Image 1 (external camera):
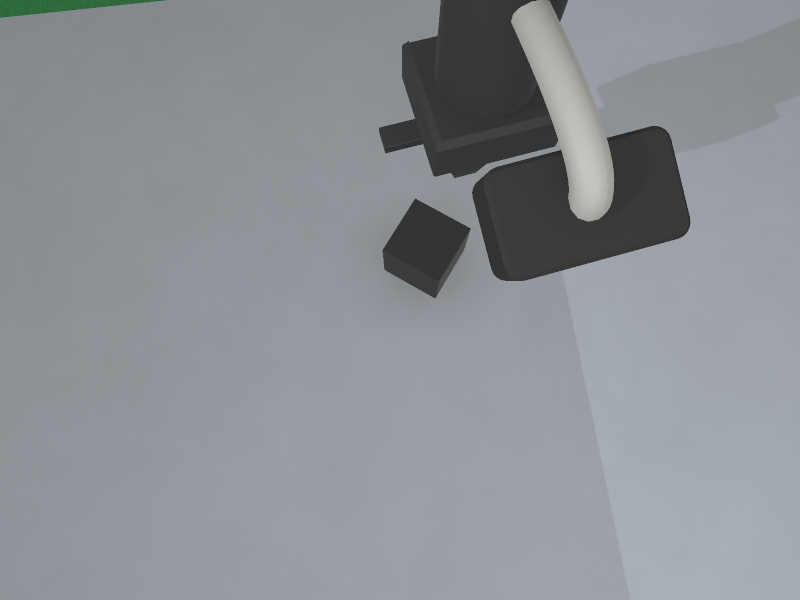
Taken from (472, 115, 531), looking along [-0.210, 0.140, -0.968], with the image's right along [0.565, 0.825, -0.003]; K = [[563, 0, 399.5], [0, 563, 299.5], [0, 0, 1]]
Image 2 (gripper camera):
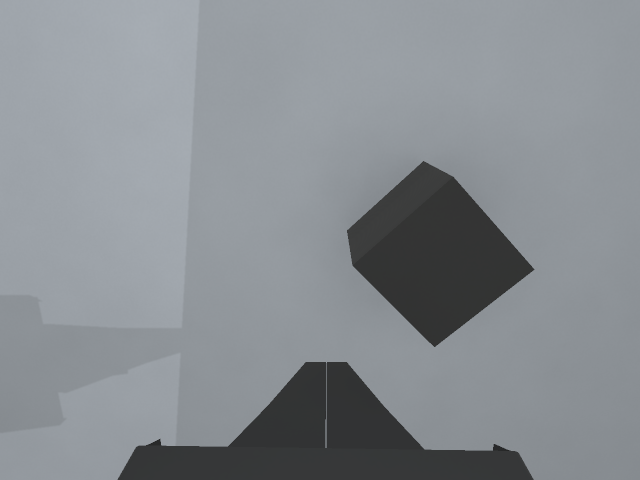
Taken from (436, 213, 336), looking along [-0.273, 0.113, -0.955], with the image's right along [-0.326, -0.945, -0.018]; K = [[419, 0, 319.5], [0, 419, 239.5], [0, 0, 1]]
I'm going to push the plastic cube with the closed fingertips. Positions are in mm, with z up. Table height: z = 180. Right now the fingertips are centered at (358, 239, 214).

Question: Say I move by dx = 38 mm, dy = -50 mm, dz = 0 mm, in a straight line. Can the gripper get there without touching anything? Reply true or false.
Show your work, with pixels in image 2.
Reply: Path of the gripper's tip: (326, 367) to (443, 216)
Height above the table: 34 mm to 34 mm
After 25 mm, a finger hits the plastic cube at (396, 308).
Answer: false

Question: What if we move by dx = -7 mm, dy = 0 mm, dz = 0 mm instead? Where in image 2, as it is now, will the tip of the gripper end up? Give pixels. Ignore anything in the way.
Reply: (332, 383)

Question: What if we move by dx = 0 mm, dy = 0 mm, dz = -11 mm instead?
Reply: (326, 349)

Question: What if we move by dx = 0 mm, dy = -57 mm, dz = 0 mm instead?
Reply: (494, 318)

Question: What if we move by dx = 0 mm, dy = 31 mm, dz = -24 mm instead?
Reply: (253, 353)

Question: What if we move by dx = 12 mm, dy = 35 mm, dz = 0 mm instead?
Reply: (215, 367)
